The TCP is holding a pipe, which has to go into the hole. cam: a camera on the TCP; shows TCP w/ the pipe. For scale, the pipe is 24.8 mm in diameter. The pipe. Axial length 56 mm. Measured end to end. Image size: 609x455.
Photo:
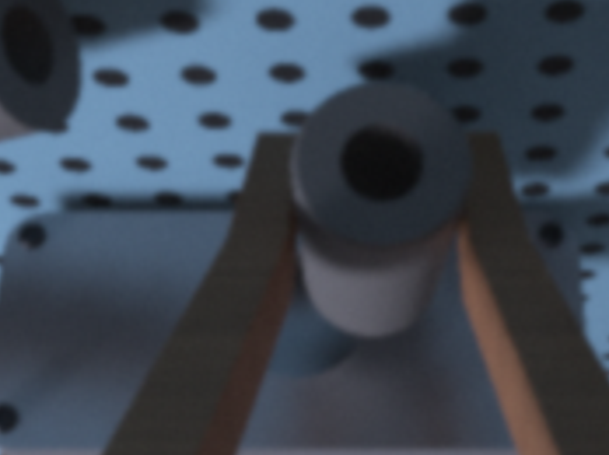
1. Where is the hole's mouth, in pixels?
(300, 312)

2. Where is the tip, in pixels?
(372, 269)

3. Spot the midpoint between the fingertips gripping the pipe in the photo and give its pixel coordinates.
(378, 163)

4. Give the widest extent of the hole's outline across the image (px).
134

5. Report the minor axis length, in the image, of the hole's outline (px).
124

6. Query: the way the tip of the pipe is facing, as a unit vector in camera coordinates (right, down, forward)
[-0.03, 0.33, 0.94]

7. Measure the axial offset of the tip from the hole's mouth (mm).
12.2

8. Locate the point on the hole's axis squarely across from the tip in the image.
(296, 288)

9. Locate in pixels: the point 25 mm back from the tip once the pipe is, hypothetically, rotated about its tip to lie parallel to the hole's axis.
(371, 208)

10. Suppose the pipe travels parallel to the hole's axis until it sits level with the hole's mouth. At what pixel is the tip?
(372, 294)

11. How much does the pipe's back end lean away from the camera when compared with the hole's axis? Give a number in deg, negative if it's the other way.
-8

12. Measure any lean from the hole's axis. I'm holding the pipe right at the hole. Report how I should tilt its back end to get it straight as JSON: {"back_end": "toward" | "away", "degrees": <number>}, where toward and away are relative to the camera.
{"back_end": "away", "degrees": 8}

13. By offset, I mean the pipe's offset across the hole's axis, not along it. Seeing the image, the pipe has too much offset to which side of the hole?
The right

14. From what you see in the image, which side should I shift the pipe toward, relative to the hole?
The left

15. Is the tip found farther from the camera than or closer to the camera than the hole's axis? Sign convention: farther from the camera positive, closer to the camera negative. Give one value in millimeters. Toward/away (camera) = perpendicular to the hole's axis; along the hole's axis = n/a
2.4

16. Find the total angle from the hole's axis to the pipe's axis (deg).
8

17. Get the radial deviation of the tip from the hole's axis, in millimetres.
14.3
